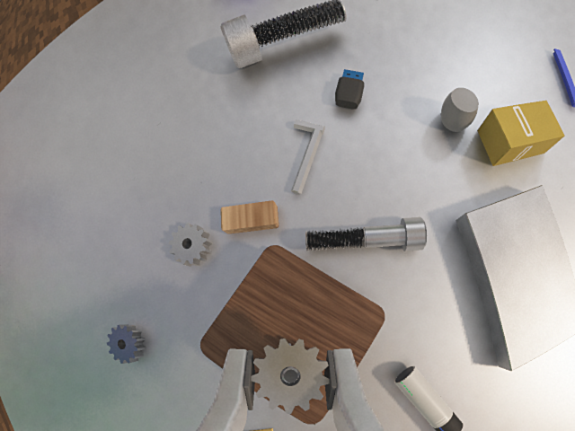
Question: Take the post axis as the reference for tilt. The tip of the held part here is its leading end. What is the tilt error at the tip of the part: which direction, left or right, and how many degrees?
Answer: Left, 3°
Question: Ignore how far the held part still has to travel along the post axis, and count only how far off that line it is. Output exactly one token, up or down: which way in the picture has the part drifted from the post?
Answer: up
